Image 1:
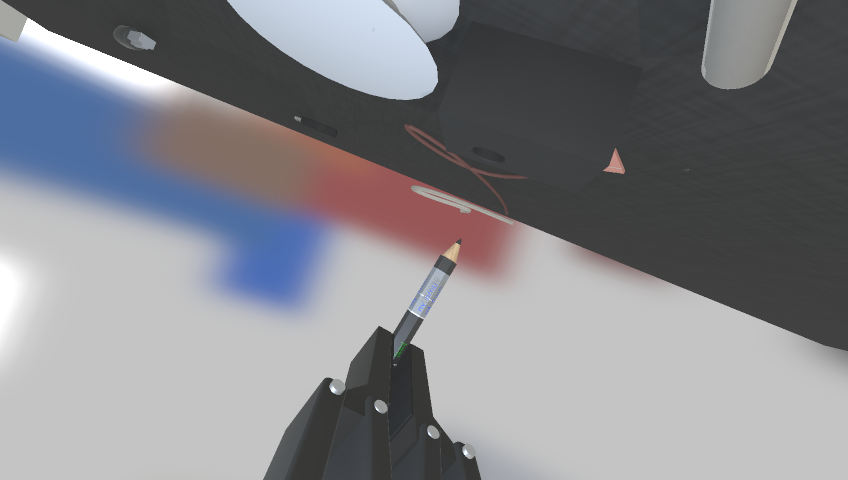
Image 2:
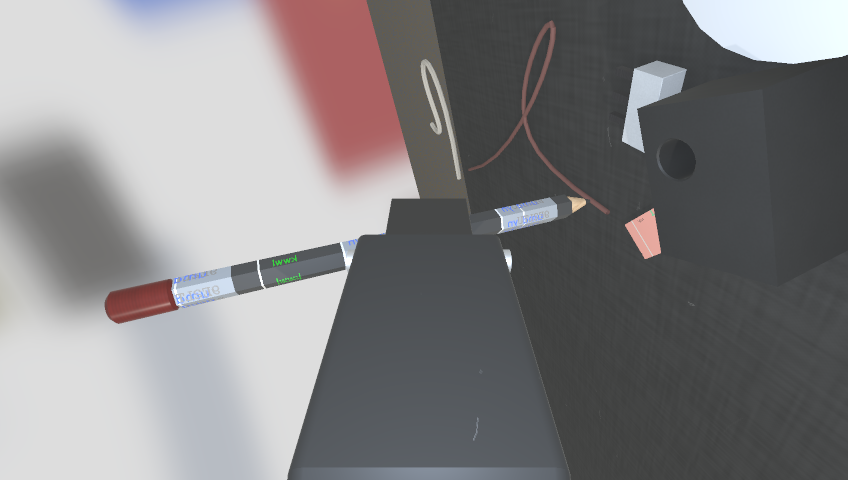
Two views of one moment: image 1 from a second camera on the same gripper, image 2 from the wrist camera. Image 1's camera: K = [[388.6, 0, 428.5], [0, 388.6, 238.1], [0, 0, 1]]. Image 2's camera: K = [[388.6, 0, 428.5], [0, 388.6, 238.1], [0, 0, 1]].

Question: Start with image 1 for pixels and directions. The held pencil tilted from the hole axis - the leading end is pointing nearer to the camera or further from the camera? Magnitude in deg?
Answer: further, 4°
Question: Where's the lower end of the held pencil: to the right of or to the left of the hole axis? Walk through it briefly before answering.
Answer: Leading end at (460,239), hole at (488,155)
Gap along the axis ≈ 39.5 mm
Pushed straight in, it lands at (491,156)
Its miss has a component of 3.1 px to the right
Scale that way ≈ 2.24 px/mm
Offset = 3.1 / 2.24 = 1.4 mm
Final answer: right
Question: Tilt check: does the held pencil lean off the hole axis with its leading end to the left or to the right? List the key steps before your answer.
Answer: Leading end at (460,239)
50 mm back along its center line: (401,337)
If it were straight, that would be at (421,346)
The difference has a component of 21.7 px to the left
At about 2.32 px/mm, that's 21.7 / 2.32 = 9.4 mm
Its rear end leans asin(9.4 / 50) = 11° that way, so its leading end points to the right
Final answer: right
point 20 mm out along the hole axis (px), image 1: (473,197)
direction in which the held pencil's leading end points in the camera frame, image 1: [0.52, -0.85, 0.10]
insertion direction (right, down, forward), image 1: [0.35, -0.94, 0.05]
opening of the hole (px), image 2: (675,160)
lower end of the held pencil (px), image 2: (589,200)
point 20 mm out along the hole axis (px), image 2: (631,178)
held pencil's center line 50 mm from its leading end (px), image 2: (463,229)
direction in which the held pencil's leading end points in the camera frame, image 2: [0.93, -0.21, 0.29]
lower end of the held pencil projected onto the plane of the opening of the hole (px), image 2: (677,163)
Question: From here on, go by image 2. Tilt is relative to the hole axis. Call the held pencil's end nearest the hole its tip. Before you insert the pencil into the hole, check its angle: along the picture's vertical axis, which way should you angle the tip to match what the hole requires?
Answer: Up
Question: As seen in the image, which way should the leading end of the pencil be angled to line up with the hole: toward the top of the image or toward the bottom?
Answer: top
